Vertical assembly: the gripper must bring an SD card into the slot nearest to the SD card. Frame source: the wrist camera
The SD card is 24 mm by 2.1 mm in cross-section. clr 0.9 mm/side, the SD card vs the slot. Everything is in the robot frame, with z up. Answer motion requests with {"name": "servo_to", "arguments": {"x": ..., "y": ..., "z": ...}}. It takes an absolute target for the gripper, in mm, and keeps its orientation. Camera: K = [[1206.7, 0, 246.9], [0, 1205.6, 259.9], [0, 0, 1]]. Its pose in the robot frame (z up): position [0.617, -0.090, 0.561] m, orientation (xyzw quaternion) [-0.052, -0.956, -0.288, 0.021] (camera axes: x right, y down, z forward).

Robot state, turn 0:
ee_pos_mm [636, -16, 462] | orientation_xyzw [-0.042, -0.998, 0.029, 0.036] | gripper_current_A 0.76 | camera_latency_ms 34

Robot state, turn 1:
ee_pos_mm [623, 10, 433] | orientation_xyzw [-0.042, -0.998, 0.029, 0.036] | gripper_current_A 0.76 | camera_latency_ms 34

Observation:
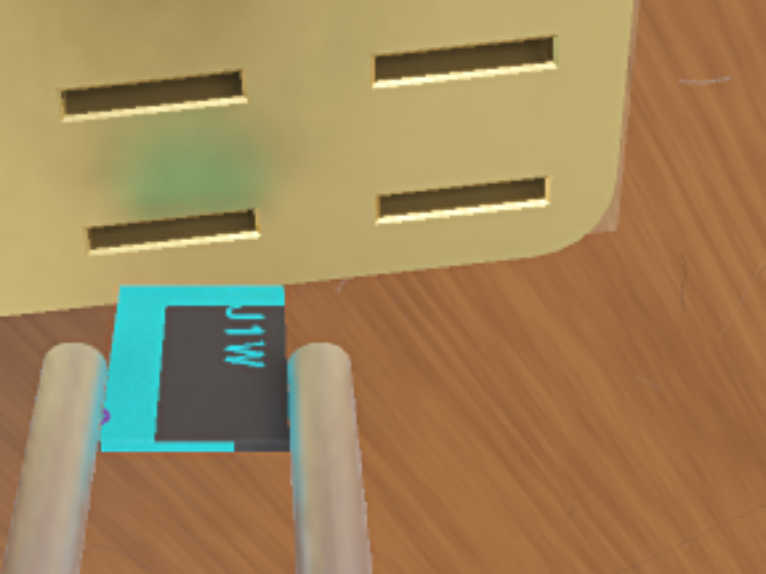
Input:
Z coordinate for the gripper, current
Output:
433

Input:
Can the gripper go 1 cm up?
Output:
{"name": "servo_to", "arguments": {"x": 623, "y": 10, "z": 443}}
